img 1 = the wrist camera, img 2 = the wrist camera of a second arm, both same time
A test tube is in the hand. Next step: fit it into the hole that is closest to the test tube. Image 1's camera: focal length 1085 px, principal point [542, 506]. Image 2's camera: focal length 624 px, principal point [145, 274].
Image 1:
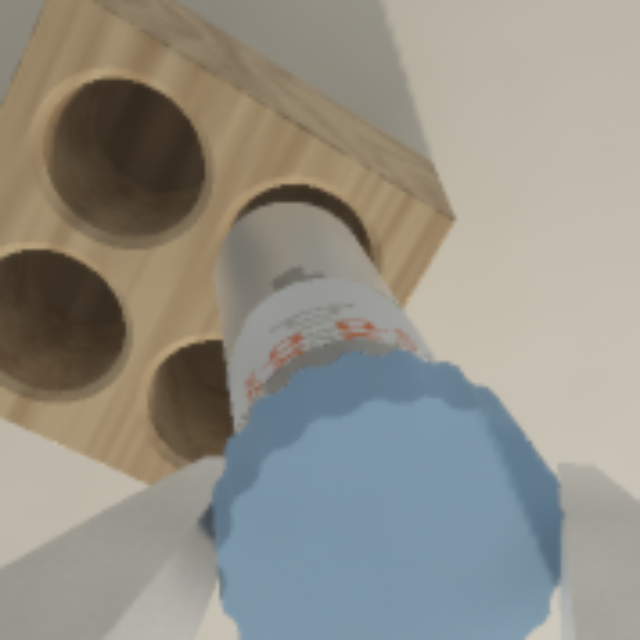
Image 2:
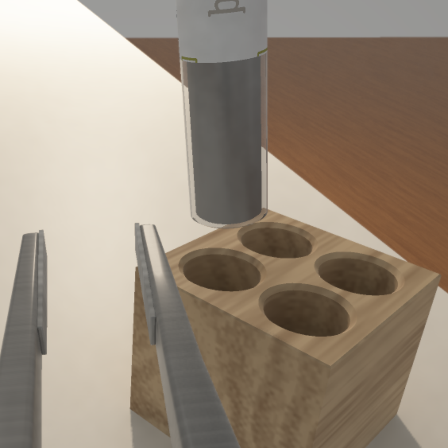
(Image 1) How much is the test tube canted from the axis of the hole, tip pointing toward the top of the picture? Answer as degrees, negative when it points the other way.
0.0

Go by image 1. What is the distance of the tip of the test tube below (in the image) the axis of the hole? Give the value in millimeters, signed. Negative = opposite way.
-3

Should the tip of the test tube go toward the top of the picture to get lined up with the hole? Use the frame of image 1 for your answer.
No

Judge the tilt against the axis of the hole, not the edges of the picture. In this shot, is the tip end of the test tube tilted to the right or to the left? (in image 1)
It's tilted to the left.

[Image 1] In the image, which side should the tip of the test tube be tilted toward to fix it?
Right

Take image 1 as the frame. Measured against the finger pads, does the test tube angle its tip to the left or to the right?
Left
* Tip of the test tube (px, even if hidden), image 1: [292, 277]
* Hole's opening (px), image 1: [299, 260]
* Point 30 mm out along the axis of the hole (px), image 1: [293, 299]
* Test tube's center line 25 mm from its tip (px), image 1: [306, 313]
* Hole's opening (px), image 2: [222, 268]
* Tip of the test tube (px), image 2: [228, 214]
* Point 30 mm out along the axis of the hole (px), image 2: [230, 198]
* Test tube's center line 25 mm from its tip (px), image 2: [226, 149]
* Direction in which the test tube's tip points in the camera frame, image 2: [0.10, 0.88, 0.47]
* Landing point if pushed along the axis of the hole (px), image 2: [222, 271]
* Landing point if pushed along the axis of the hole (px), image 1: [297, 247]
